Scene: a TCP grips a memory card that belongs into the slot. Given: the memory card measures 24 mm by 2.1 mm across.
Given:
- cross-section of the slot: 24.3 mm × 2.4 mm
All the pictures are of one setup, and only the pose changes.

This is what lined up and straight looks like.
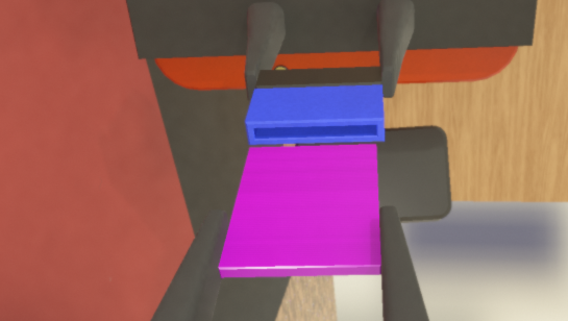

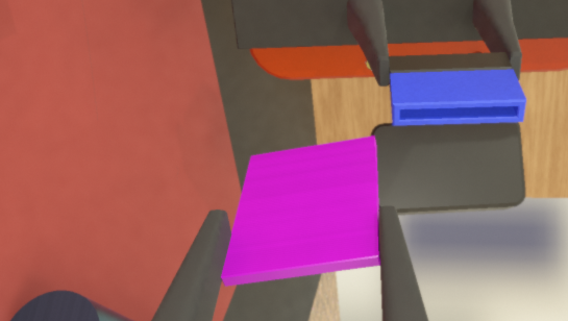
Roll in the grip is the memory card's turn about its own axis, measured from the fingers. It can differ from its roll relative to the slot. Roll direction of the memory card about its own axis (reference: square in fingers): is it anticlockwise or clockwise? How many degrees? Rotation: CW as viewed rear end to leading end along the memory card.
anticlockwise, 9°
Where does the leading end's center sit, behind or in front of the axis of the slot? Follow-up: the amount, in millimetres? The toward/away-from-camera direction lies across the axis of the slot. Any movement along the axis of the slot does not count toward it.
in front, 3 mm
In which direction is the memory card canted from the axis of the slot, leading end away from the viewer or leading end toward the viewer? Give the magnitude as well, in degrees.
0°
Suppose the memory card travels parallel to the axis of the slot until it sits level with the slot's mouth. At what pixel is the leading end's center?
[317, 111]
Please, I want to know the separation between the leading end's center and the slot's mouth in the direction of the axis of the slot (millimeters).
14 mm

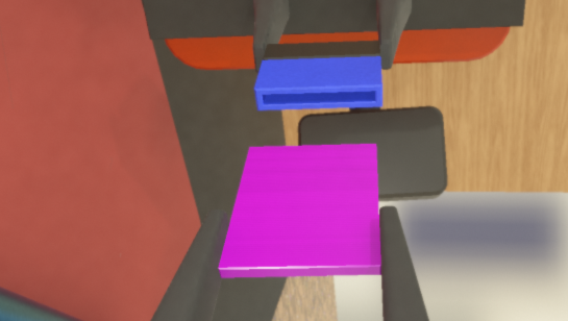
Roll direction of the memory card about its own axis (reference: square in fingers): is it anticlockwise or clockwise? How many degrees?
0°
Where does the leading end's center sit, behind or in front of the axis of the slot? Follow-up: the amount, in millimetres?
0 mm
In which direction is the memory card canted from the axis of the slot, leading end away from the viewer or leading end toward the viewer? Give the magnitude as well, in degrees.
0°
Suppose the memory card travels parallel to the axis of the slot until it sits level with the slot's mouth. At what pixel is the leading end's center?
[318, 98]
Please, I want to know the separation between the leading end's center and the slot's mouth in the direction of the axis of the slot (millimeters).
19 mm

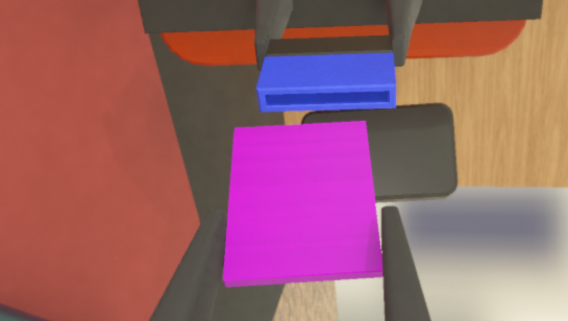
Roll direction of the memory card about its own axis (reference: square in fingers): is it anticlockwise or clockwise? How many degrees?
clockwise, 2°
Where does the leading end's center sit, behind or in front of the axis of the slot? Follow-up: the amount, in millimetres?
behind, 1 mm
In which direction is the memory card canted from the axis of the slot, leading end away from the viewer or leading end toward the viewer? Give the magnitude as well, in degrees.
toward, 12°
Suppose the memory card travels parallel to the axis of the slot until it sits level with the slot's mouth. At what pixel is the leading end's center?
[304, 99]
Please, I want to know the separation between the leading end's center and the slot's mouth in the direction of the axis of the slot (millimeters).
10 mm

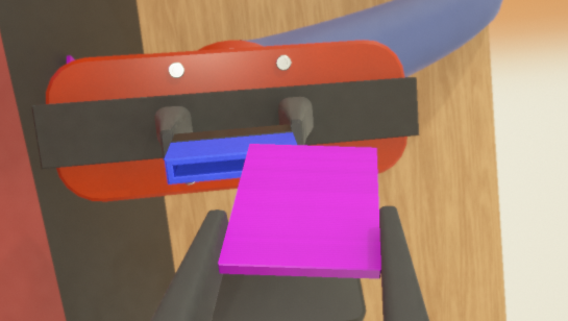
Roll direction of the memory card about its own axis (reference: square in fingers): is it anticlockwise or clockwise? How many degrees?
clockwise, 4°
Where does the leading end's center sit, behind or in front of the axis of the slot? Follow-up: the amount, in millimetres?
in front, 3 mm
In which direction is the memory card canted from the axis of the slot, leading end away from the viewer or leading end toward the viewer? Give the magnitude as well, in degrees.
toward, 18°
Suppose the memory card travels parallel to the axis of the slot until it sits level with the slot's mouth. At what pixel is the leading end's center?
[306, 135]
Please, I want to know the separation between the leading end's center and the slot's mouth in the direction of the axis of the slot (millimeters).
12 mm

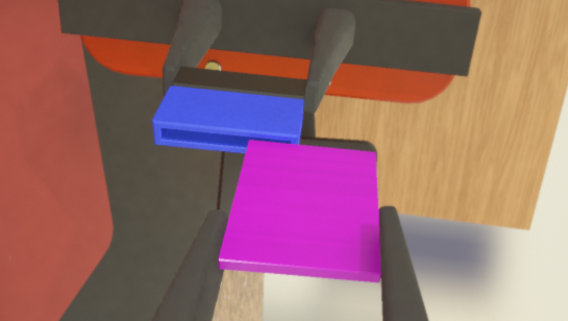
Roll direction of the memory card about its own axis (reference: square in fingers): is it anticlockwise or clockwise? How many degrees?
clockwise, 9°
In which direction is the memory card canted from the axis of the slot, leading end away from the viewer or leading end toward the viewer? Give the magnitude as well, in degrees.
0°
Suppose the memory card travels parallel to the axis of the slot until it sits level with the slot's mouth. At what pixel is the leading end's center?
[312, 149]
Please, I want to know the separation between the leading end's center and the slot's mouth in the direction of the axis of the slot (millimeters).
0 mm
